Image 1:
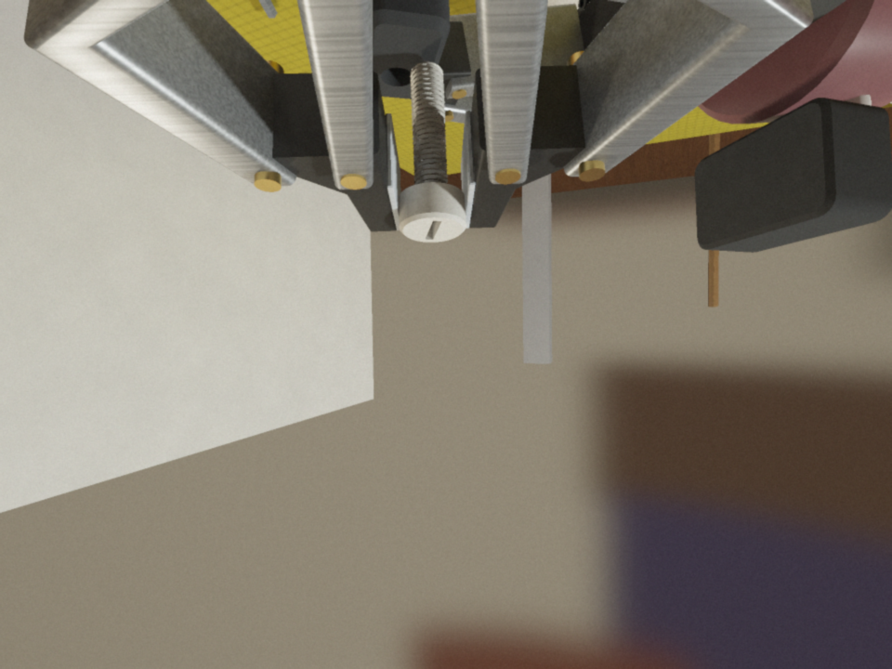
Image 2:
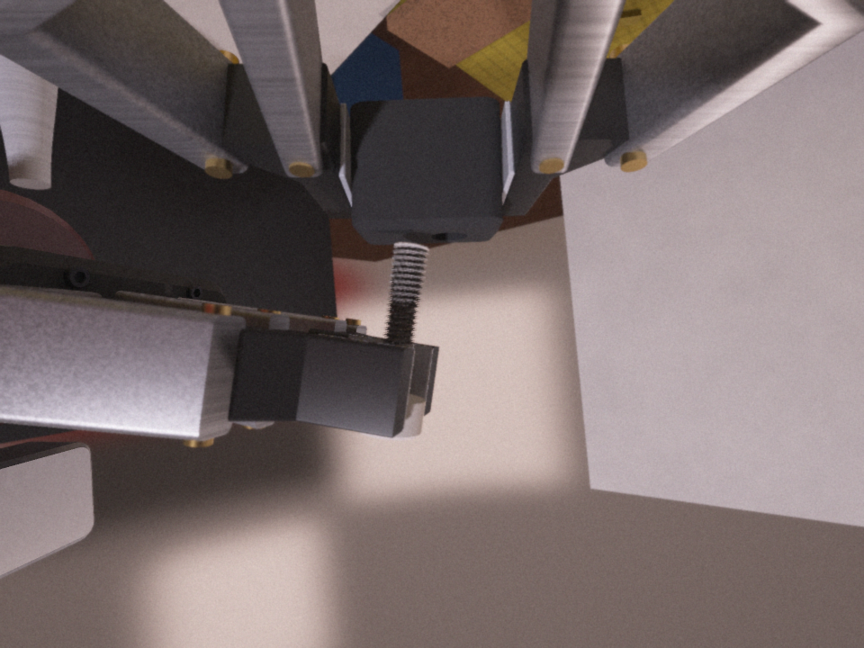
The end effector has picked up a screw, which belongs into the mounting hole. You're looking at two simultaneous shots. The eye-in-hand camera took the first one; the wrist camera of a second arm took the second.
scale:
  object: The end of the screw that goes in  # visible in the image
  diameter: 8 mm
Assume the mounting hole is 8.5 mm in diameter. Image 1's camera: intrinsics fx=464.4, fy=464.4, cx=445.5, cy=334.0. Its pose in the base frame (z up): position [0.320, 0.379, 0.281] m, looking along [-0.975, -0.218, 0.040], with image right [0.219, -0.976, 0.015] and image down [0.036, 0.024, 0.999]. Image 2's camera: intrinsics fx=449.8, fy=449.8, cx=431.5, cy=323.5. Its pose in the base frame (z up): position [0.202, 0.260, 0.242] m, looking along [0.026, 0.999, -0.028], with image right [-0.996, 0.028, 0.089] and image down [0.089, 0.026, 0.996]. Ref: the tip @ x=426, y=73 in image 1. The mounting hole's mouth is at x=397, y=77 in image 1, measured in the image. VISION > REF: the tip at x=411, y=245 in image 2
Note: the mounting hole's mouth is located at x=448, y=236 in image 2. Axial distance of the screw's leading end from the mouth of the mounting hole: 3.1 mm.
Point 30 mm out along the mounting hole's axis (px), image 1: x=400, y=193
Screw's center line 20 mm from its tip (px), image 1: x=429, y=148
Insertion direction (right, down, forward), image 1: [-0.03, -1.00, 0.02]
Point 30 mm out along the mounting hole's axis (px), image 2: x=452, y=367
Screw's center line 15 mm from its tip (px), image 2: x=402, y=314
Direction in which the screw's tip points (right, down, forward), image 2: [0.14, -0.99, 0.00]
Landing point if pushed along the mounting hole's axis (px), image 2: x=411, y=231
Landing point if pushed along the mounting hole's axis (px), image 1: x=426, y=60
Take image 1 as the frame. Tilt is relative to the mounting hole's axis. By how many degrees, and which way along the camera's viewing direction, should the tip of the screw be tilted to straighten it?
9° toward the camera
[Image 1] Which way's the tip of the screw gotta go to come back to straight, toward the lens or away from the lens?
Toward
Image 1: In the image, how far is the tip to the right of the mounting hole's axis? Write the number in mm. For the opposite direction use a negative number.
7.3
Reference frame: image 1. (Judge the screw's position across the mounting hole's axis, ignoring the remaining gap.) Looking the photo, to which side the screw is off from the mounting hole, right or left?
Right
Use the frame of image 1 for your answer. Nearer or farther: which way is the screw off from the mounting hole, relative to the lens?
Nearer
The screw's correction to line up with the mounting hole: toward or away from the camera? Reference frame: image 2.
Away
